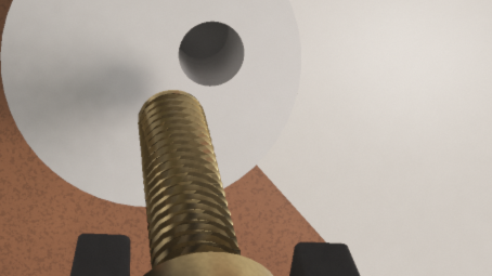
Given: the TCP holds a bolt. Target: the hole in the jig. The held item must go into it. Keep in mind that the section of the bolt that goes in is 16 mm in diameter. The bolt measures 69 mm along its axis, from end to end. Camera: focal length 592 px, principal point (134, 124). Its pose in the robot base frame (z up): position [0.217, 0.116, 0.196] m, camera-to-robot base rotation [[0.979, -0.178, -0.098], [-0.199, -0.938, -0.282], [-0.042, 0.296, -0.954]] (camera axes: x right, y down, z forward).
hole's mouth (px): (211, 54)
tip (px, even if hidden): (171, 116)
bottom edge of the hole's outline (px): (210, 86)
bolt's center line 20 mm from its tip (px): (180, 169)
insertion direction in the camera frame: [0.04, -0.30, 0.95]
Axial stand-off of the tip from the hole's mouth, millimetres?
Hard to tell from nearly end-on: about 15 to 31 mm. A look from the side would help.
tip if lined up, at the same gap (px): (218, 69)
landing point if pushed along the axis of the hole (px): (169, 96)
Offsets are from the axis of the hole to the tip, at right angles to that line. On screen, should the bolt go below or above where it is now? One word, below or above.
above
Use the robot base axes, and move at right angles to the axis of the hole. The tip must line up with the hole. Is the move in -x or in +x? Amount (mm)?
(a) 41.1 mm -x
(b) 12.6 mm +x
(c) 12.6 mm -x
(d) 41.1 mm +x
b
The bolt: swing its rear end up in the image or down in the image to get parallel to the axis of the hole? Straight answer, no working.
up
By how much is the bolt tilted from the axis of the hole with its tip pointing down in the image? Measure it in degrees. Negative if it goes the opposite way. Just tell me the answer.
-17
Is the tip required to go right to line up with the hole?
yes
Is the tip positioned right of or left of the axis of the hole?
left
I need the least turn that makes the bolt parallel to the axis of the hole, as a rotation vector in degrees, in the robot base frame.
[-18, -1, 0]
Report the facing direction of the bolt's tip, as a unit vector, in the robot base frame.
[-0.02, 0.30, -0.95]
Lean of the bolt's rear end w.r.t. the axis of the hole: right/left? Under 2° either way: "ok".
right
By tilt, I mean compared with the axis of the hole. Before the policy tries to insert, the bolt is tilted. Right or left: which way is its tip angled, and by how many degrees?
Left, 5 degrees
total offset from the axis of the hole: 15.6 mm
